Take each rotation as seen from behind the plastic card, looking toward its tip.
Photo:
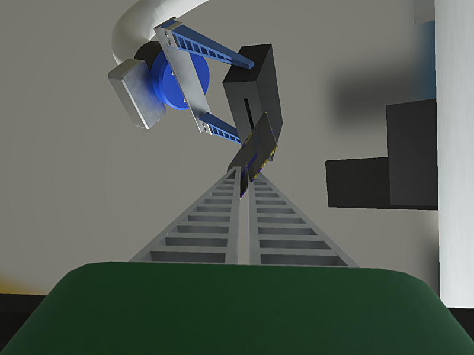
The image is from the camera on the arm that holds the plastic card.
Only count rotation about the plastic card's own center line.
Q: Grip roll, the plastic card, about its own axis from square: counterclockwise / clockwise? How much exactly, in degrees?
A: clockwise, 32°
